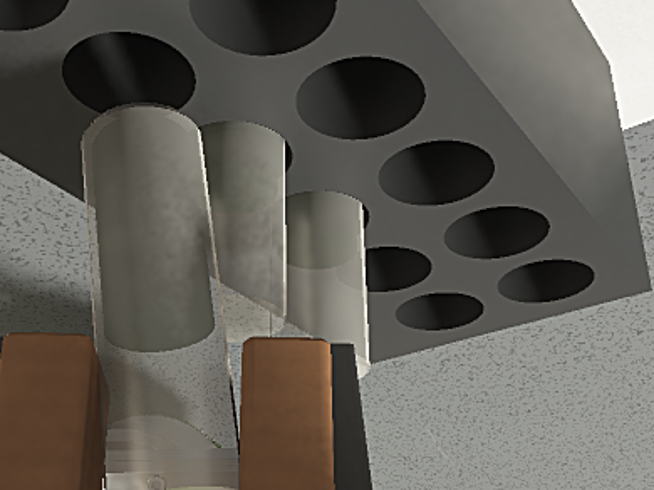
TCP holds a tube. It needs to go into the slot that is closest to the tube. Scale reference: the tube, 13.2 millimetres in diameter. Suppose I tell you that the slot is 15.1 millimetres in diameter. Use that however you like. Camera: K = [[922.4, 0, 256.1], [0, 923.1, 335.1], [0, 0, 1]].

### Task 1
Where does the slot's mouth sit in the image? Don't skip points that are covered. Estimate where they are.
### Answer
[129, 78]

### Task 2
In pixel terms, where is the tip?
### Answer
[141, 136]

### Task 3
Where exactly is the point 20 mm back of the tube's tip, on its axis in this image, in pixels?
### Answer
[156, 298]

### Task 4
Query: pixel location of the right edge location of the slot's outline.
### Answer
[195, 86]

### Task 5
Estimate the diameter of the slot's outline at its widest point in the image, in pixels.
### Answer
135

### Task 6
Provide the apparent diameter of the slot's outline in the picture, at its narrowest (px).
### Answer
87

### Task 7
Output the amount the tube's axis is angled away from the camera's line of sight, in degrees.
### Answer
55

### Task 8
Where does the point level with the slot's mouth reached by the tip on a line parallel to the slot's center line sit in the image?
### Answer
[144, 85]

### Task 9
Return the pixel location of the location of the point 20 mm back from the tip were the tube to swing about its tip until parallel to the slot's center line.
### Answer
[129, 297]

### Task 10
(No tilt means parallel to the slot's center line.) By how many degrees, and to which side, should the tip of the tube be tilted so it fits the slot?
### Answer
8° to the right

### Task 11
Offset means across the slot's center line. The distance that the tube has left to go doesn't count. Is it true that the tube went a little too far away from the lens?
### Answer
Yes

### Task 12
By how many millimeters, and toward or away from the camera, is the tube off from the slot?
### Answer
0.9 mm away from the camera.

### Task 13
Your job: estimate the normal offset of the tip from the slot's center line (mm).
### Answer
2.0
